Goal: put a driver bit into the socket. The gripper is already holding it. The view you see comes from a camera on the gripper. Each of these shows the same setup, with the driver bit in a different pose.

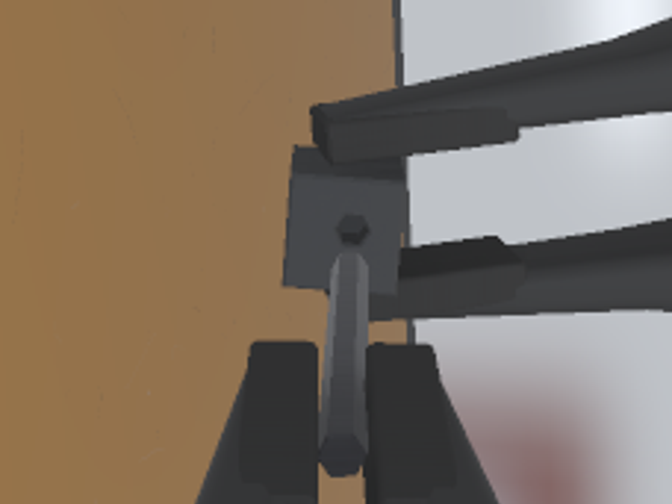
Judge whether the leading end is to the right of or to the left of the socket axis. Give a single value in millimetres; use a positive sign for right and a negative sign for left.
-0.4
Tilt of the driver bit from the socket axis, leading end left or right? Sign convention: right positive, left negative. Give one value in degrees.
1
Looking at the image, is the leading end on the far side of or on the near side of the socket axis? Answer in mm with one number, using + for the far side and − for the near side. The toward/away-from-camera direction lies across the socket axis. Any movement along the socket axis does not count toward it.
-3.7
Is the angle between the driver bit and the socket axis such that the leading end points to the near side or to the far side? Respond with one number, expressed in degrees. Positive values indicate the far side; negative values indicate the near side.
1
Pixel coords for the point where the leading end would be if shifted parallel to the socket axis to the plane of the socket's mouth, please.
(348, 206)

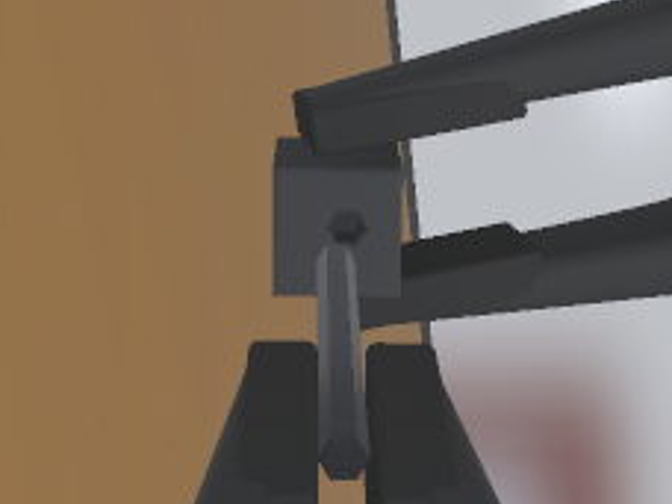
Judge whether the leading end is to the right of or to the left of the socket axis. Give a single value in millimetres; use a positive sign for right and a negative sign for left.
-1.6
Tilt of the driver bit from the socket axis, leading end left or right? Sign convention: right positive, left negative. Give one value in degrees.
0
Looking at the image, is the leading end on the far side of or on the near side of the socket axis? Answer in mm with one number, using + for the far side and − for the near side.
1.6
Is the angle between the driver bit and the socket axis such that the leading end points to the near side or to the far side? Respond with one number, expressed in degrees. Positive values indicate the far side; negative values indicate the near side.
0
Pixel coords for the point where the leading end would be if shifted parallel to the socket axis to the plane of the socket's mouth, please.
(334, 241)

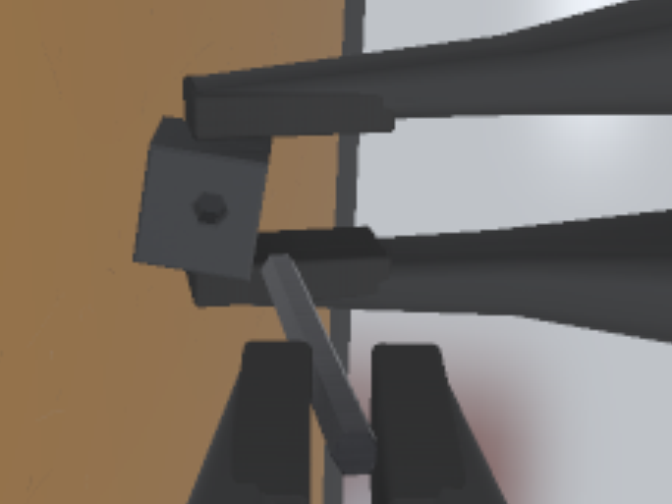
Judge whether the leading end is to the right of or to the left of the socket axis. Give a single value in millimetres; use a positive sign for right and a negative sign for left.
10.3
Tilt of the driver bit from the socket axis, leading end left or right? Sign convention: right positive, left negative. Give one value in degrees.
-9
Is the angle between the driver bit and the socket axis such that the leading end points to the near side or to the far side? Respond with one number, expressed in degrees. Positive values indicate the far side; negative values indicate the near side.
4
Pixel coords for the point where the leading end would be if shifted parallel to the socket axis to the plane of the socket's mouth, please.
(283, 221)

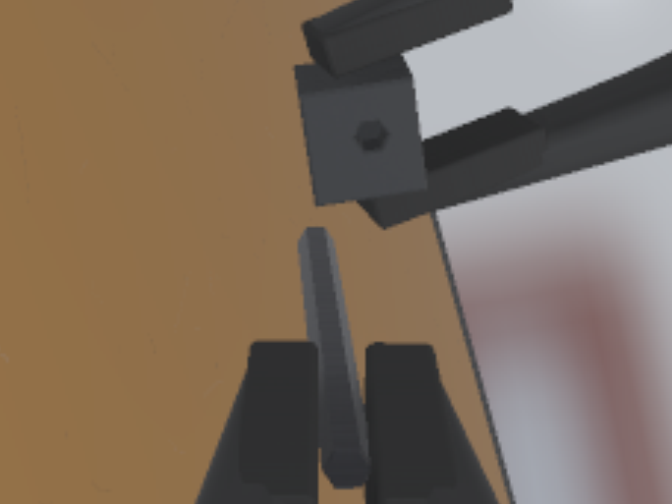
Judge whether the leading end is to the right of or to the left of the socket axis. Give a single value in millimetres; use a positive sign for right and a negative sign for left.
-10.3
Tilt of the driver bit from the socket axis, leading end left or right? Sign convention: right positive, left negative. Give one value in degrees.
0
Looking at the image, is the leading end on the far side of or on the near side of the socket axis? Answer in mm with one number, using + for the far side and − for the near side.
2.0
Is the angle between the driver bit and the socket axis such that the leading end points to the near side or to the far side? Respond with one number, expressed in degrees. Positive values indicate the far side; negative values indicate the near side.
0
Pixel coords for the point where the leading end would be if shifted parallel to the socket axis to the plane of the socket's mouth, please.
(304, 165)

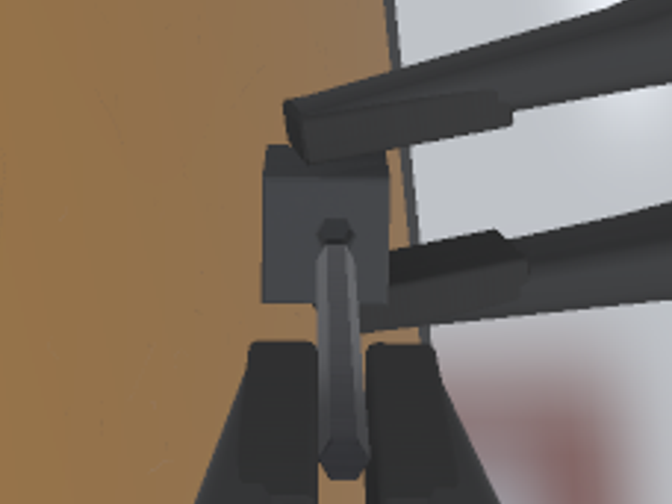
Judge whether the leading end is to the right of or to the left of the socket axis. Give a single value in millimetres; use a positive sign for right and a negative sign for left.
0.0
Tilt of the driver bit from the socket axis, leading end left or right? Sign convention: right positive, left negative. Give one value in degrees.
0
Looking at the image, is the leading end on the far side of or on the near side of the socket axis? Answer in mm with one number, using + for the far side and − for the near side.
0.0
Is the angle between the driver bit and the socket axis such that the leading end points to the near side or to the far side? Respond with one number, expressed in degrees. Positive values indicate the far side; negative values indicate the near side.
0
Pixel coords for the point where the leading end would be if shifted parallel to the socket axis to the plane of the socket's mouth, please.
(334, 236)

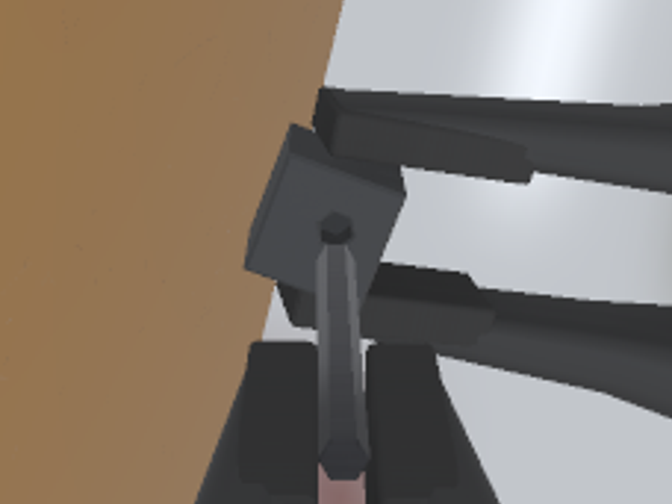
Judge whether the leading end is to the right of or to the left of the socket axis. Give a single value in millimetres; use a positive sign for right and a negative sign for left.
-0.1
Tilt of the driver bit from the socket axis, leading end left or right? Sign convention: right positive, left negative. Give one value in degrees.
0
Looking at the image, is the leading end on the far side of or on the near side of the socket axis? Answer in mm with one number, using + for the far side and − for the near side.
0.0
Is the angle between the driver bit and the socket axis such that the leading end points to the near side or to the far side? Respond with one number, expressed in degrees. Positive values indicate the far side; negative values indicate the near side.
0
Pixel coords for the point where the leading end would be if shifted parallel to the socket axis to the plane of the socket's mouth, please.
(334, 230)

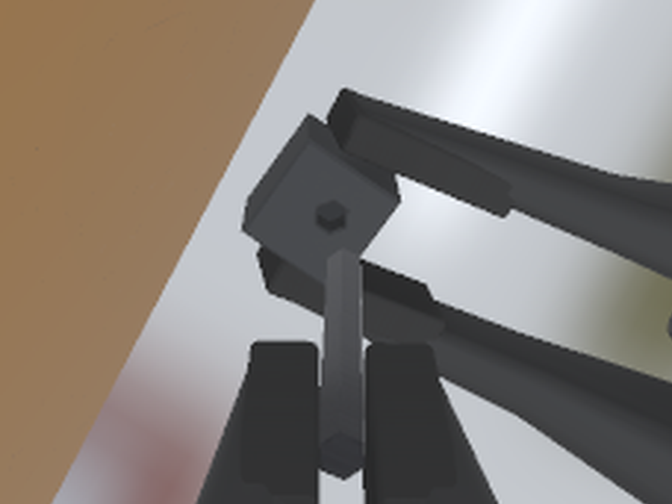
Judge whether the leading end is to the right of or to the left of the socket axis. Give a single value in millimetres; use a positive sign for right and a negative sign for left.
1.4
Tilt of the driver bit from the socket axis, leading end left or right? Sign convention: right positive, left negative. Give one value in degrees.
1
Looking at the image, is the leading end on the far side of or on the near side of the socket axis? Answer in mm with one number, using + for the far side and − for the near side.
-2.9
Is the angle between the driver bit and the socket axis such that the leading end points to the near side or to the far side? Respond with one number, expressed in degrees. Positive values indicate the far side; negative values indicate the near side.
1
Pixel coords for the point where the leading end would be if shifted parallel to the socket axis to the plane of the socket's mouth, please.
(339, 197)

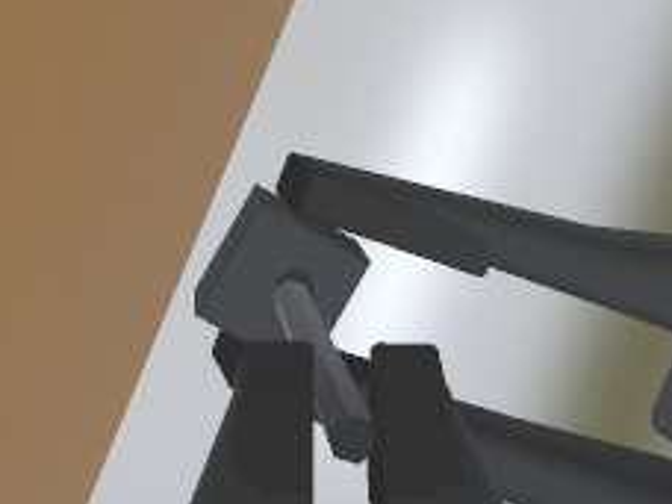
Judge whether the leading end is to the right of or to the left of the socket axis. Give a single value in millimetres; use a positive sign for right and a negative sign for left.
-1.0
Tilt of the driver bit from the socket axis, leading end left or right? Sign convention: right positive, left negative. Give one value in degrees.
-2
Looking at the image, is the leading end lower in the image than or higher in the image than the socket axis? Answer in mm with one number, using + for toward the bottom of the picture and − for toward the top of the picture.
-0.5
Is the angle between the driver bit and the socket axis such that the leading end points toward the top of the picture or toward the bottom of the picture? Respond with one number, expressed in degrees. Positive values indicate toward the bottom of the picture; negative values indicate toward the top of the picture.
-1
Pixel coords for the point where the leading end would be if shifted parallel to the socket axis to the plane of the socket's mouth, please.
(287, 284)
